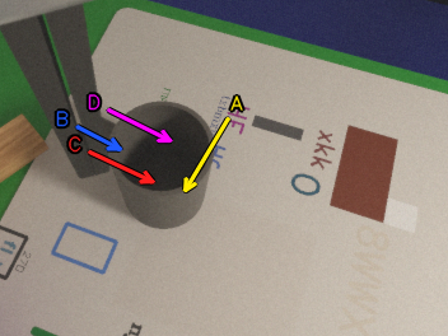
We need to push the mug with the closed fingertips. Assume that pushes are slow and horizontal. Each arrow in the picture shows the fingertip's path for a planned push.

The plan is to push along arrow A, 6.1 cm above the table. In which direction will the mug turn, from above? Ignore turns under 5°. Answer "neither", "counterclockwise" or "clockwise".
clockwise
